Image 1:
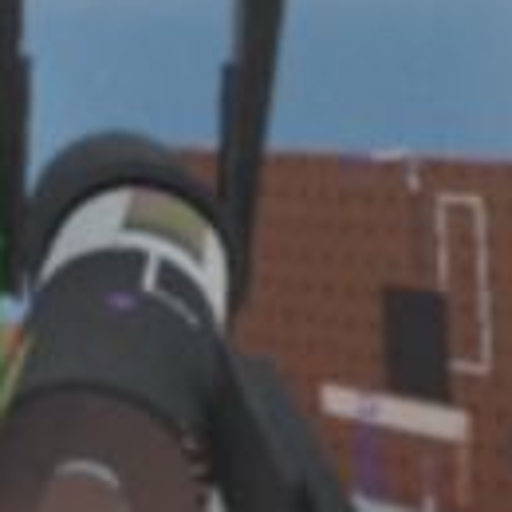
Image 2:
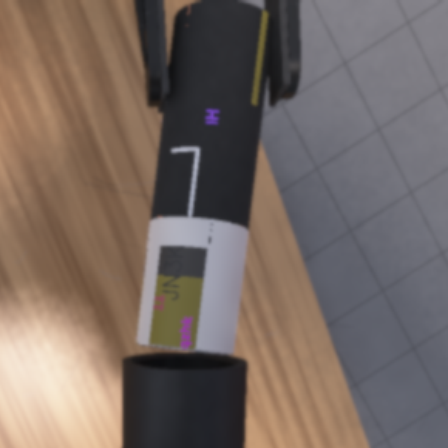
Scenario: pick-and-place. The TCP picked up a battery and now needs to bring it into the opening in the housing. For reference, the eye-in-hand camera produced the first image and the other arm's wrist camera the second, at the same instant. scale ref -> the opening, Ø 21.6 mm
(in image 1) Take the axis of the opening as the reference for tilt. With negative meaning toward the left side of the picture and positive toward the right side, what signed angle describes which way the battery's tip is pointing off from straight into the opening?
+7°
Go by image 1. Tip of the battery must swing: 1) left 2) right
1
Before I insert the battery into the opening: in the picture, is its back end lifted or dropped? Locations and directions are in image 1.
Dropped
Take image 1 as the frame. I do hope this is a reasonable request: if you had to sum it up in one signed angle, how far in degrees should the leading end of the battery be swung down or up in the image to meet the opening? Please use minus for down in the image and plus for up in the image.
-7°
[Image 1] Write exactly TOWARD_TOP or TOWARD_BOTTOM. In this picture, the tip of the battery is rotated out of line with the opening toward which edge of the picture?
TOWARD_TOP
